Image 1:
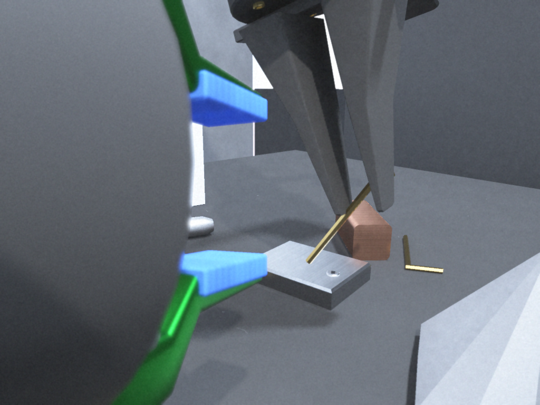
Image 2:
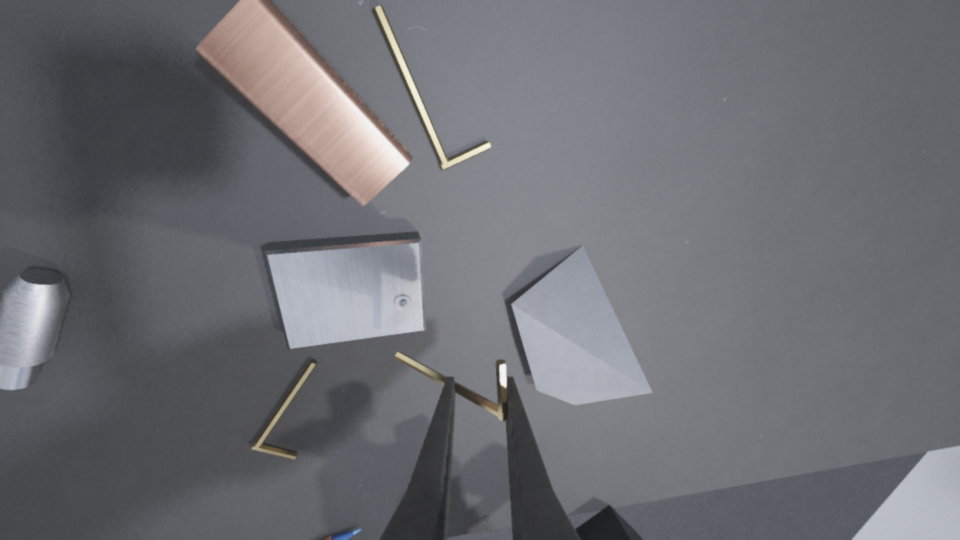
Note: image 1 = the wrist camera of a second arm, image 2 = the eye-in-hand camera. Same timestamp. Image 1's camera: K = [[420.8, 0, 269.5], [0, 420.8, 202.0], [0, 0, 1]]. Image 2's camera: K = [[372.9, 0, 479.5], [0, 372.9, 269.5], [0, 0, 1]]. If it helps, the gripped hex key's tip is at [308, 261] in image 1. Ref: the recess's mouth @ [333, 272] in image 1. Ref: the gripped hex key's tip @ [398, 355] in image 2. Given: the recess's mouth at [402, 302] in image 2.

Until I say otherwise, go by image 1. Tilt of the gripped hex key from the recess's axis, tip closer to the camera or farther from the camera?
farther

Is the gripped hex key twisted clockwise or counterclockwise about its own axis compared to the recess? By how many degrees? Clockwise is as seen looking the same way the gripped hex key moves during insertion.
Unclear from this view: somewhere between 8° clockwise and 25° counterclockwise. A closer look or another angle would help.

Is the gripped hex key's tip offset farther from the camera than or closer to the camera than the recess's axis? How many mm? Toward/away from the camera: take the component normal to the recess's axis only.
closer, 14.0 mm

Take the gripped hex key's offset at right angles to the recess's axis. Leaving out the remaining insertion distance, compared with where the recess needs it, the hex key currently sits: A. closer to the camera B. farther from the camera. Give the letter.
A

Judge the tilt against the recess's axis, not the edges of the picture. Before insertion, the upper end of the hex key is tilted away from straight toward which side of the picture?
Right

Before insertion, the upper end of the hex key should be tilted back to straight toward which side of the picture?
Left
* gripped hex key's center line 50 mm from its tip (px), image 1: [367, 189]
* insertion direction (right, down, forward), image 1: [-0.01, 0.96, 0.27]
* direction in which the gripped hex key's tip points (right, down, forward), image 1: [-0.50, 0.73, 0.47]
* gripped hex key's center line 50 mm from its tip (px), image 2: [487, 404]
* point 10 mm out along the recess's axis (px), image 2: [405, 314]
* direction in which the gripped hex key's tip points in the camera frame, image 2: [-0.75, -0.19, 0.63]
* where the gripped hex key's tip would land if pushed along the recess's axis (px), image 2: [396, 340]
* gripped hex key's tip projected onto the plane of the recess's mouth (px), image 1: [307, 282]

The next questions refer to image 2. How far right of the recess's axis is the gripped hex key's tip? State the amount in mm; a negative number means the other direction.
-5.3
